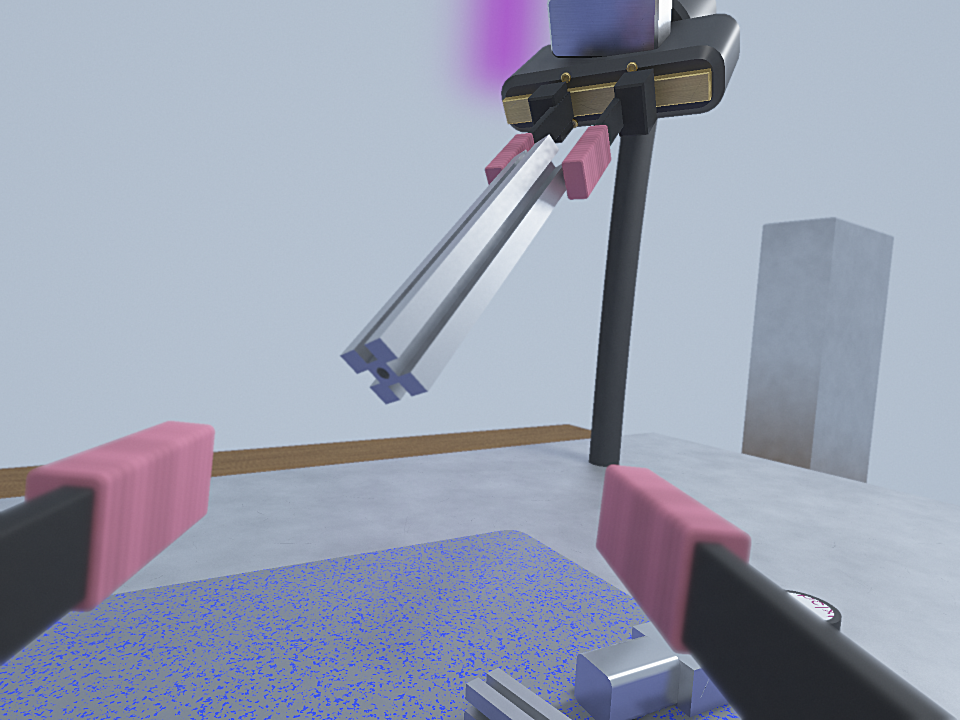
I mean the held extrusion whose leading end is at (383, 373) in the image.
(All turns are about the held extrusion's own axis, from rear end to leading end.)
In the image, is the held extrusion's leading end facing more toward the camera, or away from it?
Toward

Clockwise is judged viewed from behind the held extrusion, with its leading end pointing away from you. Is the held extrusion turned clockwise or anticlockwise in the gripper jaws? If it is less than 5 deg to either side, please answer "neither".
Clockwise

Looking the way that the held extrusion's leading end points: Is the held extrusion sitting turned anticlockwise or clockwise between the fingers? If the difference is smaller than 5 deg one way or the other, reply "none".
Clockwise
